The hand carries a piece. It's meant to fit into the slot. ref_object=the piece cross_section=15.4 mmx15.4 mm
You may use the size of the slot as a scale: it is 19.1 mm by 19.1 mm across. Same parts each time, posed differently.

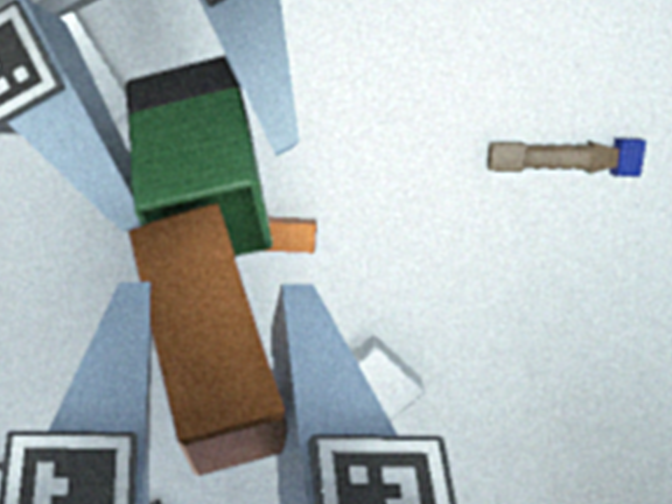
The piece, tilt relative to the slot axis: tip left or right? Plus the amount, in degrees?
Left, 8°
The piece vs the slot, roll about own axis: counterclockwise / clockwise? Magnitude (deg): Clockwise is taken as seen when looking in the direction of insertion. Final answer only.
Clockwise, 4°
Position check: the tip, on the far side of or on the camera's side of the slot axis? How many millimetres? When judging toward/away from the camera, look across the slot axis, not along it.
Camera's side, 3.9 mm
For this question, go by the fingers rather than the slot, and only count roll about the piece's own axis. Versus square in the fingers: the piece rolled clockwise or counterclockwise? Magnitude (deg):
Counterclockwise, 11°
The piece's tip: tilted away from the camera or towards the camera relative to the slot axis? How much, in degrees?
0°
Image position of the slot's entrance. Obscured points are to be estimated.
(206, 230)
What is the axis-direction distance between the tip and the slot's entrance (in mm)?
4.0 mm

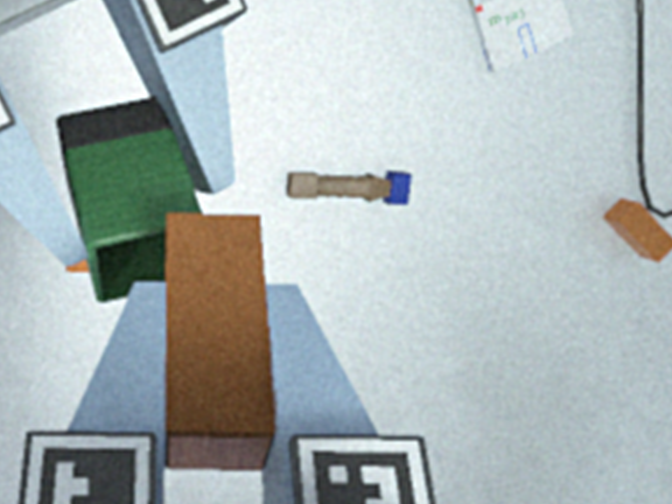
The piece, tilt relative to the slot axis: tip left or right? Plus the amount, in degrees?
Right, 15°
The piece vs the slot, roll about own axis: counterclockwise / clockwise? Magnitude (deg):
0°
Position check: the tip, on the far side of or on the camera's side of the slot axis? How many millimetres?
Camera's side, 9.6 mm
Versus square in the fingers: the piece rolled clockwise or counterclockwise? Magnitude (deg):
0°
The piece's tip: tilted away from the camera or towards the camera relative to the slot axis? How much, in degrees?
Away, 4°
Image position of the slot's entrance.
(149, 264)
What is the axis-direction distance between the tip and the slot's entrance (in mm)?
4.6 mm

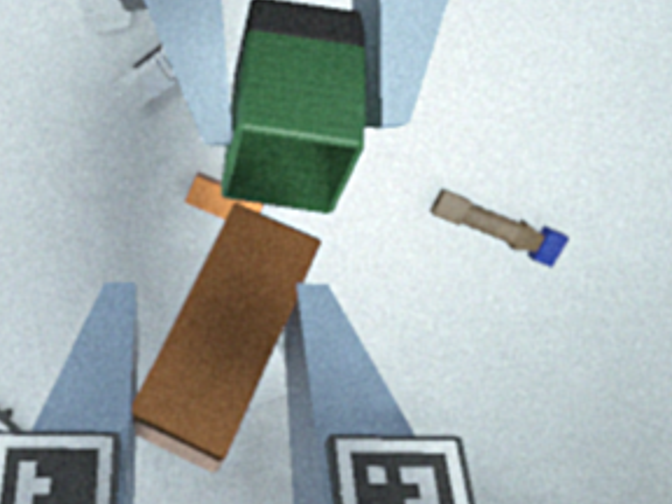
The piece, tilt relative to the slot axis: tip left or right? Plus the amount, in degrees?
Right, 19°
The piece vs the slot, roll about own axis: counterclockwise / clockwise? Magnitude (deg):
Counterclockwise, 2°
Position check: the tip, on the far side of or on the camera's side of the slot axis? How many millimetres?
Far side, 0.3 mm
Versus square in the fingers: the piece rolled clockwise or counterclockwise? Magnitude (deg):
Clockwise, 1°
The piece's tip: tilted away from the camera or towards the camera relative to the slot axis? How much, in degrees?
Towards, 6°
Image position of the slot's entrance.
(287, 174)
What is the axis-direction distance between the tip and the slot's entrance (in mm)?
13.2 mm

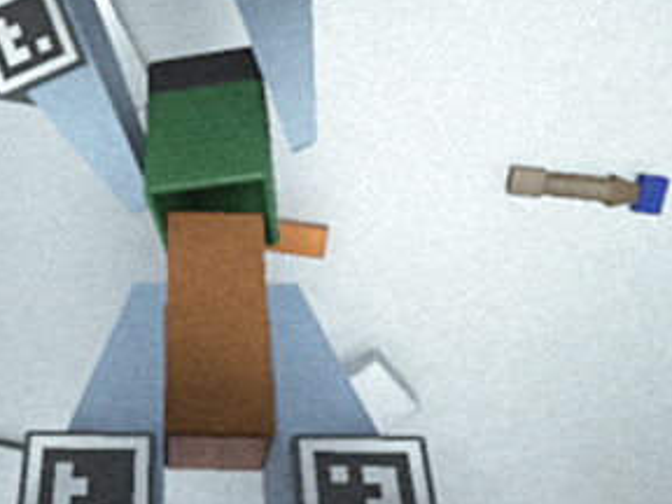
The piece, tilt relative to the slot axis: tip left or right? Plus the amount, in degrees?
Right, 1°
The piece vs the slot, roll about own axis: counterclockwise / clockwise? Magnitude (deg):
Clockwise, 12°
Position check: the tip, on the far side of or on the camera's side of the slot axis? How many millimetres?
Camera's side, 2.0 mm
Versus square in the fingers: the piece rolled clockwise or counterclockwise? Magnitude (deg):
0°
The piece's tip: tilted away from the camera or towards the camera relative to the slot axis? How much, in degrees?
0°
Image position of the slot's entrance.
(214, 220)
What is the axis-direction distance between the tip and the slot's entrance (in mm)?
5.1 mm

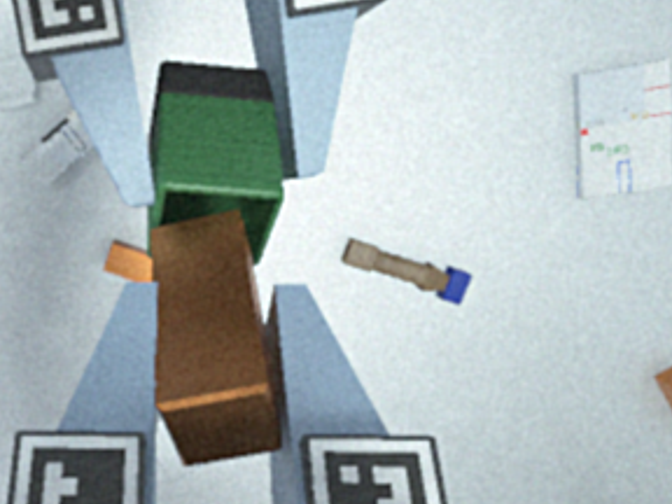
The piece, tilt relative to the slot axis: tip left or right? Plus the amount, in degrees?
Left, 3°
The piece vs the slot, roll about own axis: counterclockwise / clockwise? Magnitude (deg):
Counterclockwise, 22°
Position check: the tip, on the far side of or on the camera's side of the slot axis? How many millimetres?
Far side, 1.1 mm
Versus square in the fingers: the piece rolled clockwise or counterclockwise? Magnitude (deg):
Counterclockwise, 15°
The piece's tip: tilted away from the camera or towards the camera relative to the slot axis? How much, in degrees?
Away, 12°
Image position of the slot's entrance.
(212, 229)
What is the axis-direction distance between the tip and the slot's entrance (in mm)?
3.5 mm

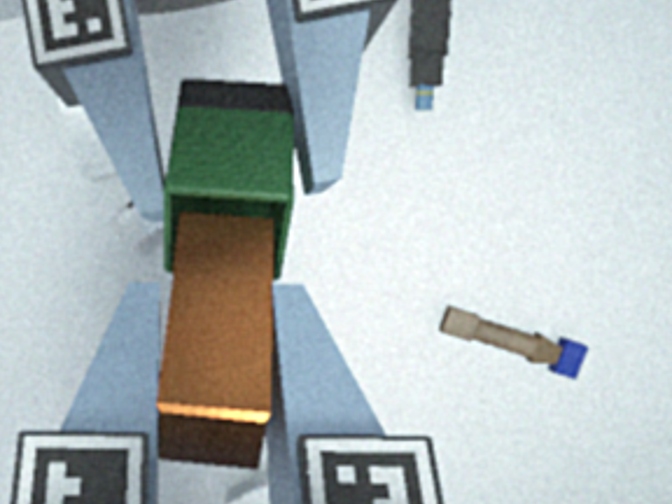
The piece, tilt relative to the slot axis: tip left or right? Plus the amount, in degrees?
0°
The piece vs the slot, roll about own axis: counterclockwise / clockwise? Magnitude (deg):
0°
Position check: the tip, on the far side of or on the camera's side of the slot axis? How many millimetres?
Far side, 1.4 mm
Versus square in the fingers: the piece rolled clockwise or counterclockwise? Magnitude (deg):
0°
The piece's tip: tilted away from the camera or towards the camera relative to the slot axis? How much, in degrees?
0°
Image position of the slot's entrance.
(224, 238)
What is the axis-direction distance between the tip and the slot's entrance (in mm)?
0.2 mm

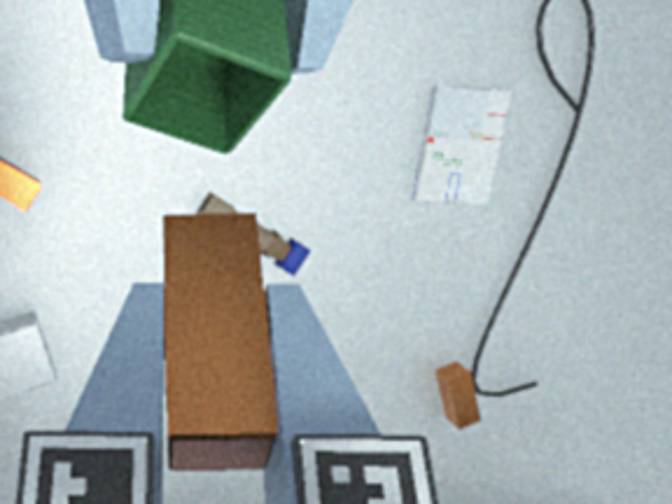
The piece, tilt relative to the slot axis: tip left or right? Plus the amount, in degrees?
Left, 2°
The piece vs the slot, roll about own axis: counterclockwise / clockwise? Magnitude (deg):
Counterclockwise, 26°
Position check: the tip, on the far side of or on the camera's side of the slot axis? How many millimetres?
Far side, 16.1 mm
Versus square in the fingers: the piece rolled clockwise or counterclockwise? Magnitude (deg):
0°
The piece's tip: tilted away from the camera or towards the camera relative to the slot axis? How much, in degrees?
Towards, 1°
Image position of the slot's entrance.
(204, 100)
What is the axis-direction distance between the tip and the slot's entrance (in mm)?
16.2 mm

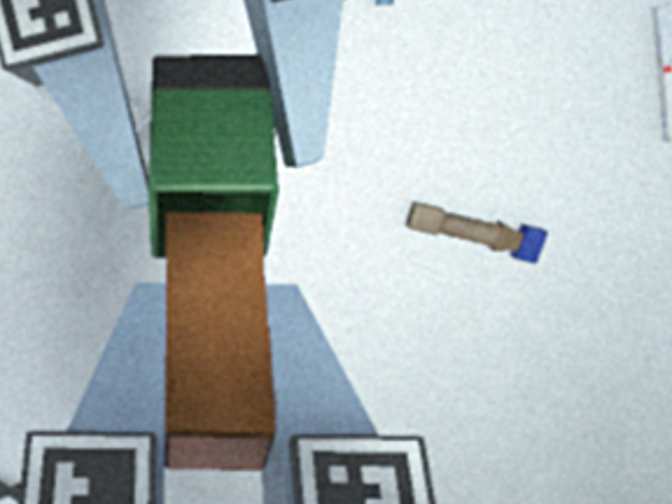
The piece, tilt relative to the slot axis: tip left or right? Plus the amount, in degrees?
0°
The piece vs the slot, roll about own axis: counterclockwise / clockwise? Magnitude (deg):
0°
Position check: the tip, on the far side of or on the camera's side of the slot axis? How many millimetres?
0.0 mm
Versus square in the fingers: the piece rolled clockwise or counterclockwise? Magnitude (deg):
0°
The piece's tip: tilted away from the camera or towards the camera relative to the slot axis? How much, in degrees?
0°
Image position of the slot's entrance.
(211, 226)
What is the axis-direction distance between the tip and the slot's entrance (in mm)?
2.3 mm
